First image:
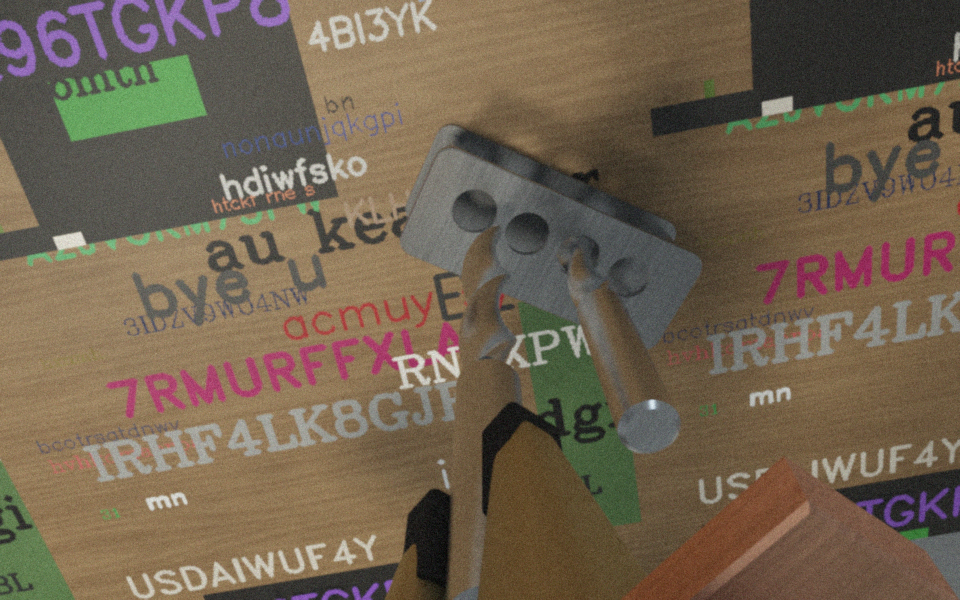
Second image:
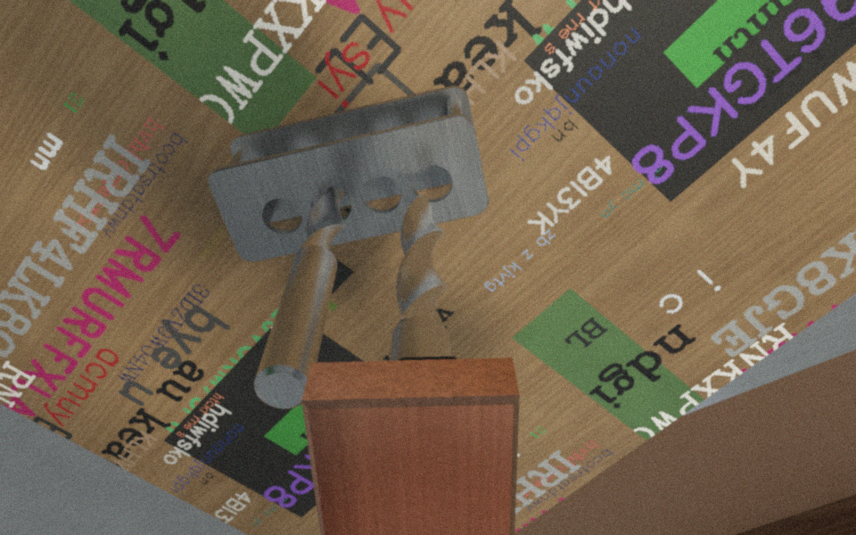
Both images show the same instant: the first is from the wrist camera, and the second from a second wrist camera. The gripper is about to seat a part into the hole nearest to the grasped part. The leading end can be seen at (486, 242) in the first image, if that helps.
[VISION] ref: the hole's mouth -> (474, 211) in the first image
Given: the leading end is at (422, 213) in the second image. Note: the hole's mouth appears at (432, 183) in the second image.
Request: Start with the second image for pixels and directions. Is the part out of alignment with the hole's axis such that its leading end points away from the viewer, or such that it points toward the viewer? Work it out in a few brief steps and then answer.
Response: Leading end at (422, 213)
50 mm back along its center line: (421, 290)
If it were straight, that would be at (422, 301)
The difference has a component of 9.9 px toward the viewer
At about 3.37 px/mm, that's 9.9 / 3.37 = 2.9 mm
Its rear end leans asin(2.9 / 50) = 3° that way, so its leading end points away from the viewer
=> away

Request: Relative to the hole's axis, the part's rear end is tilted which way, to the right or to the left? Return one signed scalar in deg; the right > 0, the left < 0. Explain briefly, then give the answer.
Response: Leading end at (422, 213)
50 mm back along its center line: (421, 290)
If it were straight, that would be at (422, 301)
The difference has a component of 0.7 px to the left
At about 4.0 px/mm, that's 0.7 / 4.0 = 0.2 mm
Its rear end leans asin(0.2 / 50) = 0° that way
=> 0
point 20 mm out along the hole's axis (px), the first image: (476, 233)
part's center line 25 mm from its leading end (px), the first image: (486, 281)
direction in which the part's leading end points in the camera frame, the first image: [0.00, -0.45, 0.89]
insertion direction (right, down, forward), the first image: [-0.03, -0.41, 0.91]
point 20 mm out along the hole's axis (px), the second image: (432, 209)
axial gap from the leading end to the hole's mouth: 22.6 mm
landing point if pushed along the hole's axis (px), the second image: (422, 184)
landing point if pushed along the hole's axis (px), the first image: (483, 217)
